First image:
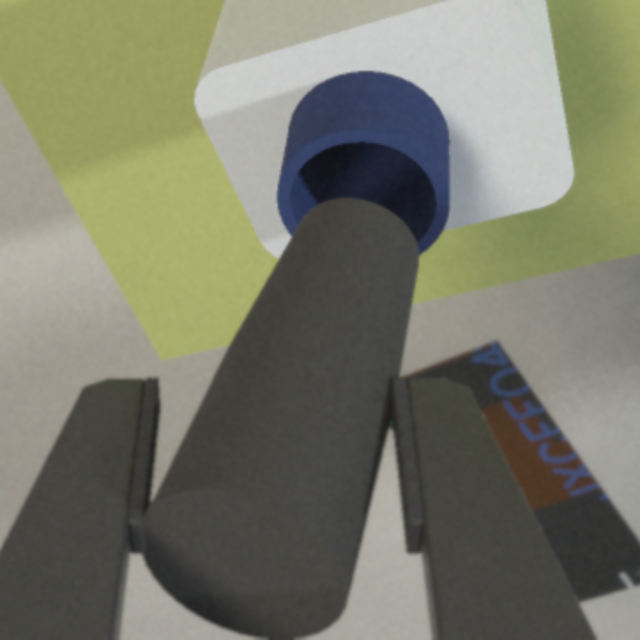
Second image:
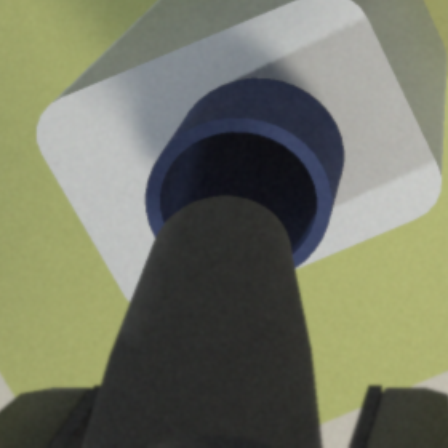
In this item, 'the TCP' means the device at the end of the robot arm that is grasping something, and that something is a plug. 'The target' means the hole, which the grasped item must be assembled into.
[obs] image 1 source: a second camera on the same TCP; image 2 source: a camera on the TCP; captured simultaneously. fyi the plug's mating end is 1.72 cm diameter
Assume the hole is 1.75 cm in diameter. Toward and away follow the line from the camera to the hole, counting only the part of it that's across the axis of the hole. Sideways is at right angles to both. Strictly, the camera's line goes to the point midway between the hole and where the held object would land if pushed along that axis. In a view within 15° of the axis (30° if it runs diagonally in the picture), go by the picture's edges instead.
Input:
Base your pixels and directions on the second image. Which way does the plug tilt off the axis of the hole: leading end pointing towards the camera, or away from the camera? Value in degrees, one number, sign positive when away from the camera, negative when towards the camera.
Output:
4.4
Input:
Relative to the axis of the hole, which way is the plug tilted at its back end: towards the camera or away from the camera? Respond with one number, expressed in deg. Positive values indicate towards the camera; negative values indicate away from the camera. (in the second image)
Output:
4.4
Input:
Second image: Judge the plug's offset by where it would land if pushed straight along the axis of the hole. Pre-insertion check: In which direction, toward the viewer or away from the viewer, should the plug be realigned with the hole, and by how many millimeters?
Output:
Toward the viewer, 1.1 mm
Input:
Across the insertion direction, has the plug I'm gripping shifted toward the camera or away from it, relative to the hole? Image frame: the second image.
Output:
It has shifted away from the camera.
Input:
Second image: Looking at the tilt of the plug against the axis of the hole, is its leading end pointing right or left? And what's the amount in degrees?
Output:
8.4 degrees left
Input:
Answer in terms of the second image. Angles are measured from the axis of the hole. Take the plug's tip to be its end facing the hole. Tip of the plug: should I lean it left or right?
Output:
Right.
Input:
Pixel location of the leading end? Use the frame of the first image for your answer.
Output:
[356, 250]
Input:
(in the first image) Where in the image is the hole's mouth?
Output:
[362, 202]
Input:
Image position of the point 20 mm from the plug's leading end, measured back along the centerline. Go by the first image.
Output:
[312, 374]
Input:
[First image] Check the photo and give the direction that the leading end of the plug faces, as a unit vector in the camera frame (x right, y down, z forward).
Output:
[0.27, -0.51, 0.81]
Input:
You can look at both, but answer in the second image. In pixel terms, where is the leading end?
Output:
[221, 258]
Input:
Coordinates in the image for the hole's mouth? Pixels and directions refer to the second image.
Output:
[239, 203]
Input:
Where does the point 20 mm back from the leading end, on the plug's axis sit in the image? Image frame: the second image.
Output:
[212, 364]
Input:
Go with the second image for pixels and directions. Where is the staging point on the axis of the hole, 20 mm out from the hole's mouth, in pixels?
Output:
[198, 294]
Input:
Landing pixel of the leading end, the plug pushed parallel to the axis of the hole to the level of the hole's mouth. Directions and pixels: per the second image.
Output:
[241, 213]
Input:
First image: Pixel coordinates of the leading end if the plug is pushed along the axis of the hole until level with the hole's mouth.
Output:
[361, 194]
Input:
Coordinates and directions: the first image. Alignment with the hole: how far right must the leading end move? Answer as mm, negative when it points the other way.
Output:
0.2
